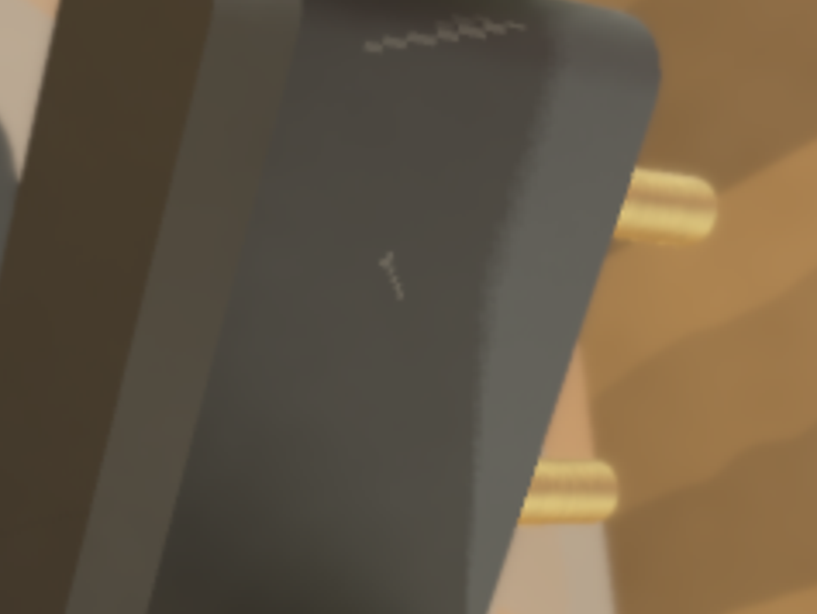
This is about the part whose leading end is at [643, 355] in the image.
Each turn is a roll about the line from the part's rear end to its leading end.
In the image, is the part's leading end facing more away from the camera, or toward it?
Away
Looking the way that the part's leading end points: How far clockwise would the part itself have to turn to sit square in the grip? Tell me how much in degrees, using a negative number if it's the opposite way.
-19
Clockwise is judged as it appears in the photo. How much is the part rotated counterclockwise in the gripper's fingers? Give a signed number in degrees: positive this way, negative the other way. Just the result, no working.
-19
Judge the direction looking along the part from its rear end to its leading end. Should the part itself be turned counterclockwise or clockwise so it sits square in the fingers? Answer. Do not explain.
Counterclockwise
